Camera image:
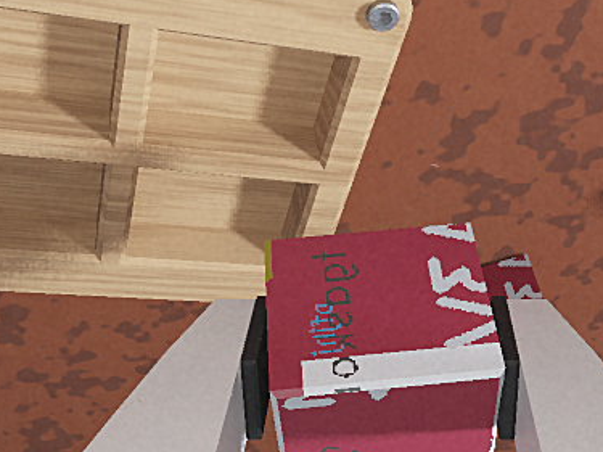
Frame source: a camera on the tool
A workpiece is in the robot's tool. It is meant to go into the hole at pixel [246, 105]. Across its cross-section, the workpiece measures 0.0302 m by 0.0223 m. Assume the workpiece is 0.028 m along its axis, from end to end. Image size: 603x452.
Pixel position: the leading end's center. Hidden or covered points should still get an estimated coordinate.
(368, 277)
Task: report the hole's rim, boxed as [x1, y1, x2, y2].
[142, 34, 353, 165]
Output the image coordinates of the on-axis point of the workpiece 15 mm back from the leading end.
(379, 355)
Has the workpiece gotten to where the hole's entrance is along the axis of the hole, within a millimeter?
No
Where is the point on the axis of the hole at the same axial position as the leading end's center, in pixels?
(262, 251)
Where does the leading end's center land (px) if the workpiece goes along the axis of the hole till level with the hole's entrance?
(339, 135)
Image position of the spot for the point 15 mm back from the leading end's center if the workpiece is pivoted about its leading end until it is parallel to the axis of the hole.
(385, 356)
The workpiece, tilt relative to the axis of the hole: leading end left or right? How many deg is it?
3 degrees right
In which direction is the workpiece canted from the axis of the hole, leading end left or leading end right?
Right
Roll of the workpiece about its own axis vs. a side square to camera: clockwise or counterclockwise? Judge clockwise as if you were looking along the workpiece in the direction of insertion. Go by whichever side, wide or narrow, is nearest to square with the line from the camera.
Clockwise
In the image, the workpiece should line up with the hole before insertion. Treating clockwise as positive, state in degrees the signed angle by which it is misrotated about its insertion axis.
-17°
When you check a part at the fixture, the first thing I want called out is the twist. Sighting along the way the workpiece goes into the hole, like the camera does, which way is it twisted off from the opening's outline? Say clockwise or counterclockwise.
counterclockwise
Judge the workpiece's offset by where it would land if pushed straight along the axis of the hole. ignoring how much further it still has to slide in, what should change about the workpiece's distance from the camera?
make it closer
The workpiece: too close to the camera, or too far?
Too far
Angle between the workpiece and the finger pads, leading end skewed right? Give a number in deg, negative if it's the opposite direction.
-7
